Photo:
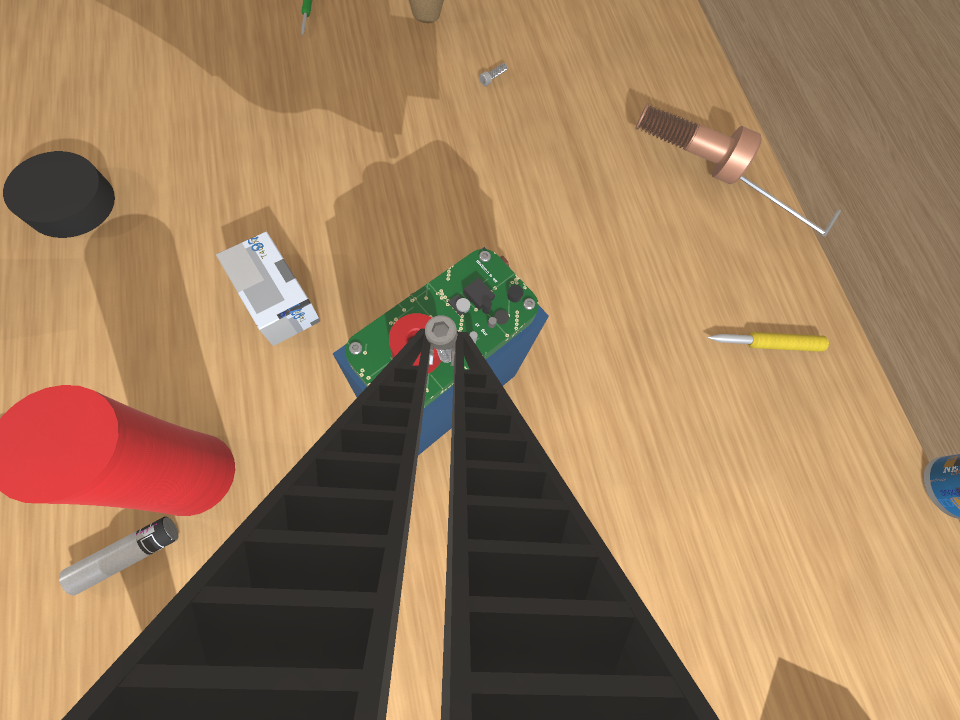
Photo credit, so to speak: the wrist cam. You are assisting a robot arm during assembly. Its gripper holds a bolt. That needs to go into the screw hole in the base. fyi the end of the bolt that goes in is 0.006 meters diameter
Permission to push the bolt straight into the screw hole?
Not yet. Tilt the bolt's upper end 7° right, pivoting on its tip. Shift the bolt 11 mm left and 13 mm away from the camera. Then guide it straight in.

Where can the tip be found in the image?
(447, 354)

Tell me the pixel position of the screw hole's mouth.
(416, 338)

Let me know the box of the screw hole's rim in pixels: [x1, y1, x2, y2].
[406, 329, 426, 347]

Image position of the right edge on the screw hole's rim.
(426, 338)

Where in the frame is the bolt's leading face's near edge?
(447, 362)

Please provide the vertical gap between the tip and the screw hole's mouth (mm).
20 mm

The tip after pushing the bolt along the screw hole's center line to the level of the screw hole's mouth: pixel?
(445, 372)
